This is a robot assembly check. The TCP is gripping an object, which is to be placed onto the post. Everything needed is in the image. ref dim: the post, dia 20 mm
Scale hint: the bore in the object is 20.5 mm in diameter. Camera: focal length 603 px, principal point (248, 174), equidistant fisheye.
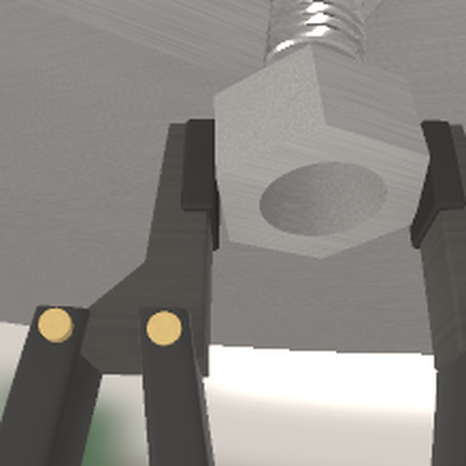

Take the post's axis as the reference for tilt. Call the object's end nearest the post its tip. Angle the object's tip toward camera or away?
toward
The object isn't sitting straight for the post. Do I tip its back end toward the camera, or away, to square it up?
Away
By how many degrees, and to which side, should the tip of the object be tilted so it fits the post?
9° to the right
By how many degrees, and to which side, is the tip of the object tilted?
9° to the left
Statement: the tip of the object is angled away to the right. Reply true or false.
false
